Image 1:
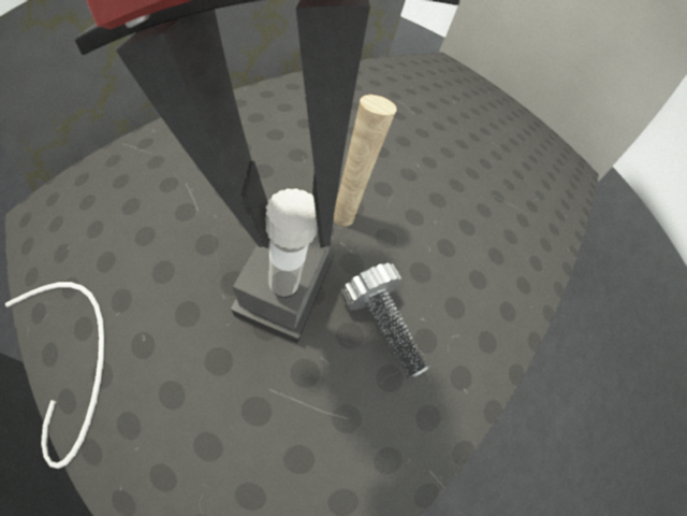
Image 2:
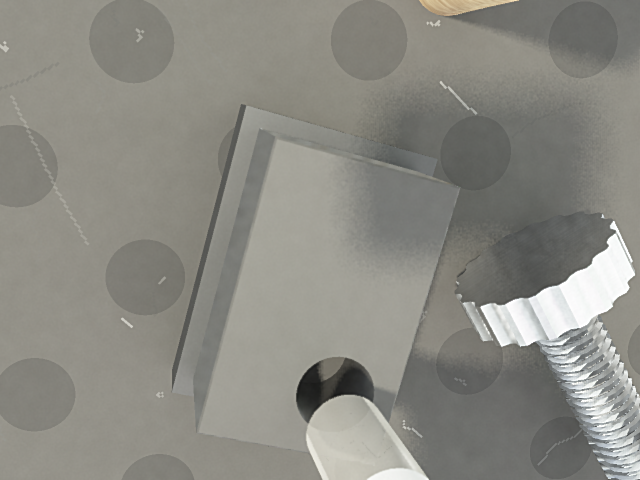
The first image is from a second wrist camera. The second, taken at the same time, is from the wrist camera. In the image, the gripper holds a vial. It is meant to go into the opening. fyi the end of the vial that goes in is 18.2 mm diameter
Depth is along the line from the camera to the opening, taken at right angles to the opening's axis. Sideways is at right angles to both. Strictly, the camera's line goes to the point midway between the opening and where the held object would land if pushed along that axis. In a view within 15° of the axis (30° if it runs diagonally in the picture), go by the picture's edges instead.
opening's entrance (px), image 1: [284, 283]
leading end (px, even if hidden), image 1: [283, 283]
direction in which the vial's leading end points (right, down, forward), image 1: [-0.23, 0.48, 0.85]
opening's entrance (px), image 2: [335, 394]
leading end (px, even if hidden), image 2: [344, 430]
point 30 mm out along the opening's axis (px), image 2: [364, 451]
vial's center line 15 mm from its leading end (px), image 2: [362, 461]
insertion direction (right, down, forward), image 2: [-0.18, -0.19, 0.96]
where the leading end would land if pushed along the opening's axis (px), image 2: [335, 412]
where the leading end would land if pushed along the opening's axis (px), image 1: [283, 290]

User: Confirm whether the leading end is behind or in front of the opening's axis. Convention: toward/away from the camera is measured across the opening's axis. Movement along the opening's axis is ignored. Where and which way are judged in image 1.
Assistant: in front

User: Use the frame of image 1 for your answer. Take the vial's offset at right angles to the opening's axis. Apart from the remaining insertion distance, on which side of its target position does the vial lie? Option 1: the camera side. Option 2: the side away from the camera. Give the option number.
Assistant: 1

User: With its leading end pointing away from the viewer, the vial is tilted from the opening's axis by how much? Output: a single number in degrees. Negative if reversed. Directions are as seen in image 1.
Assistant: 1

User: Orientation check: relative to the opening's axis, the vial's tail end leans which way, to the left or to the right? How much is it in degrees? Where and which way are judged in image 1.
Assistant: 3° right
